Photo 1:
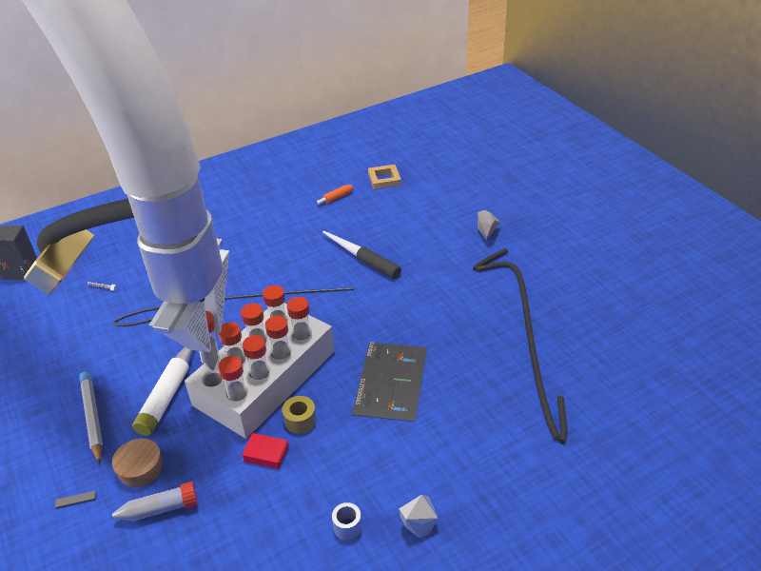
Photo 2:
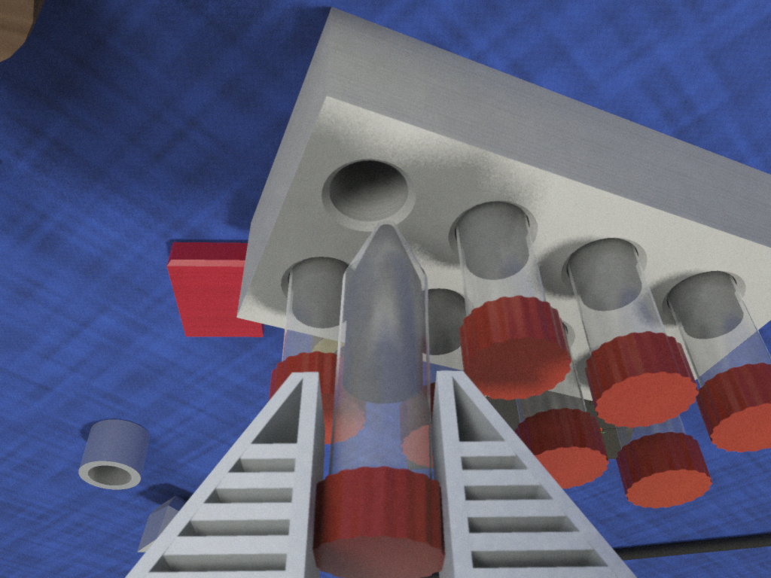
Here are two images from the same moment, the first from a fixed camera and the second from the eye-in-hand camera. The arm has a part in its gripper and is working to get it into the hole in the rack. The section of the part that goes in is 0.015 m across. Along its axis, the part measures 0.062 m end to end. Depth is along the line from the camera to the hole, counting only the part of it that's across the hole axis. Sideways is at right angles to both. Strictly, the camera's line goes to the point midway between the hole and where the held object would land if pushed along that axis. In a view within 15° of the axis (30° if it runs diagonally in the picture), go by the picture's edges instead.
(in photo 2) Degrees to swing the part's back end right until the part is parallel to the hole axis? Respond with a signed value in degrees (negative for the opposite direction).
2
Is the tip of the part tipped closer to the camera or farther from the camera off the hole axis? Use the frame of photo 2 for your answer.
closer
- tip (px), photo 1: (212, 369)
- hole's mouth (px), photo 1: (212, 378)
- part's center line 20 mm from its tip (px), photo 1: (209, 353)
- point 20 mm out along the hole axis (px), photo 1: (208, 362)
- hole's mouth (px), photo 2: (368, 197)
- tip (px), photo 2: (386, 226)
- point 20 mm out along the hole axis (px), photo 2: (369, 270)
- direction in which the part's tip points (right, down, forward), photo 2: [0.02, -0.78, 0.63]
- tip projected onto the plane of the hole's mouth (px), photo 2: (385, 197)
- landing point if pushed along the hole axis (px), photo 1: (214, 375)
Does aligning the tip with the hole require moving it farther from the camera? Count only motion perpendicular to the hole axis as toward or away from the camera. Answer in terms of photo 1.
no
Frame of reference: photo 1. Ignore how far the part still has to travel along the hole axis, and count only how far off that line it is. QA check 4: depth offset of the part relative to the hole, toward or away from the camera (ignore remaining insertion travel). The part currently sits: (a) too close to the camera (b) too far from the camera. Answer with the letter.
b
